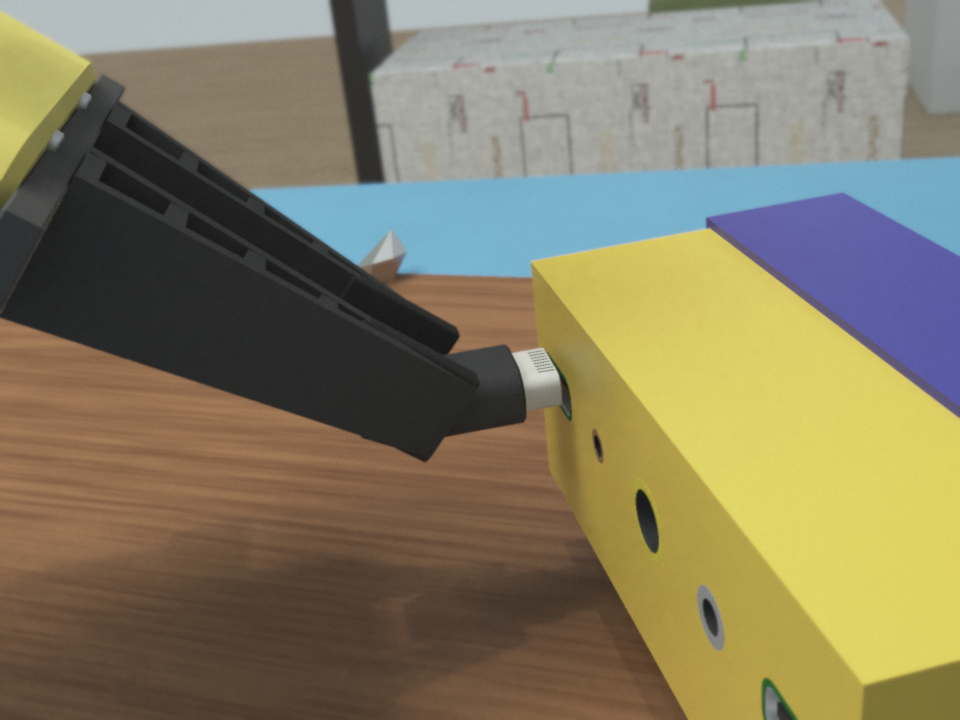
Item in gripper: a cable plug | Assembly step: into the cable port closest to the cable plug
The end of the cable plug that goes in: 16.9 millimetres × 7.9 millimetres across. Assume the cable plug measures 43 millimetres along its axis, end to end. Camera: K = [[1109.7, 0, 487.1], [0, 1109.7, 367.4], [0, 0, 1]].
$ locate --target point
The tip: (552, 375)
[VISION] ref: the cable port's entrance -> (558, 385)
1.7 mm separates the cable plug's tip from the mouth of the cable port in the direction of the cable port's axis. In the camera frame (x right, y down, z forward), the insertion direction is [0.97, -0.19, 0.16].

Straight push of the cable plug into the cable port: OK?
Not yet. Tilt the cable plug's tail end 2° nearer to the camera, pivoting on its tip. Shift the cable plug 2.4 mm toward the bottom of the picture and 4.1 mm further from the camera. Then slide it straight in.

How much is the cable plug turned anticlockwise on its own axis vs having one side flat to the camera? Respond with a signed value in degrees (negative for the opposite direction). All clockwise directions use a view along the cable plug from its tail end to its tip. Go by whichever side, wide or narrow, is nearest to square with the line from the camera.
-27

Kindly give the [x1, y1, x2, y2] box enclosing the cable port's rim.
[547, 357, 570, 415]

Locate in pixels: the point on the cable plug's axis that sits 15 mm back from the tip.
(484, 388)

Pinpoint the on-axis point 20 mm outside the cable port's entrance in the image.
(470, 403)

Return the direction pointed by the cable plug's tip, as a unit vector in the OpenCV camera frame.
[0.98, -0.17, 0.12]

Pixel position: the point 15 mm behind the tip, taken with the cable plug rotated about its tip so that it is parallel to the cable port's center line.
(485, 389)

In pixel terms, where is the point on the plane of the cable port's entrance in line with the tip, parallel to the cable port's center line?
(560, 374)

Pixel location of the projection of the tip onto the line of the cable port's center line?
(550, 387)
